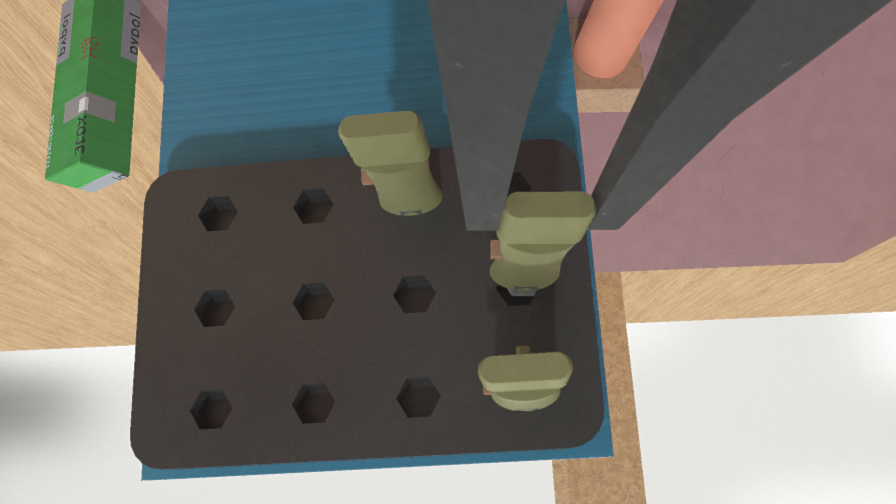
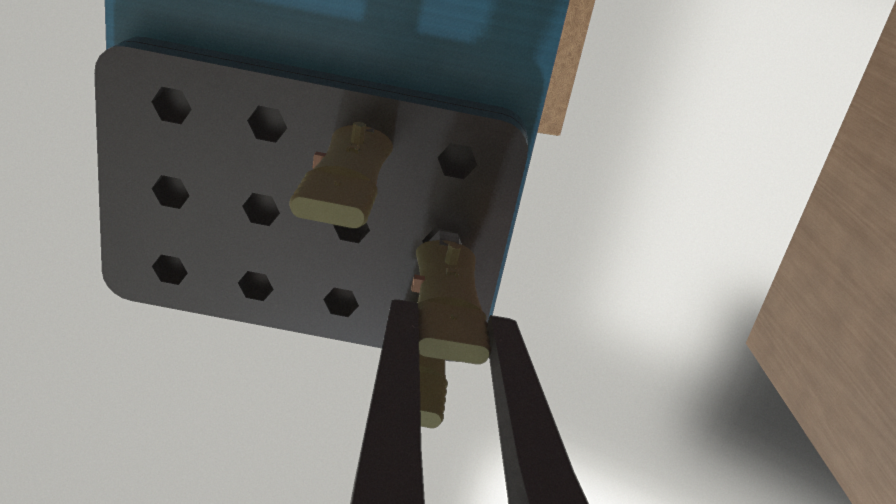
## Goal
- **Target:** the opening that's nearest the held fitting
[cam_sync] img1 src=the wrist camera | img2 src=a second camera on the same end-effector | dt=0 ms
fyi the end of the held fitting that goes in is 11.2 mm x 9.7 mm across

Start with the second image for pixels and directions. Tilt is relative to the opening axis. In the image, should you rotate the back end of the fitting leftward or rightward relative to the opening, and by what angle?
Leftward, 6°

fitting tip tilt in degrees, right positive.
-6

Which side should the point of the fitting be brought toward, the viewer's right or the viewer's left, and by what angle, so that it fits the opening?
The viewer's right, 6°

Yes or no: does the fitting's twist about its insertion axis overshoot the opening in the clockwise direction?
Yes

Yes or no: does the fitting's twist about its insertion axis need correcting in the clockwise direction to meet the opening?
No

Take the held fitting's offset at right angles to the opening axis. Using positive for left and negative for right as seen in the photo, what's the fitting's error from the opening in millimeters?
-1 mm

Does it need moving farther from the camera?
Yes.

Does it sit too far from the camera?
No.

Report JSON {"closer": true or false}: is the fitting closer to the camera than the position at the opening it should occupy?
{"closer": true}
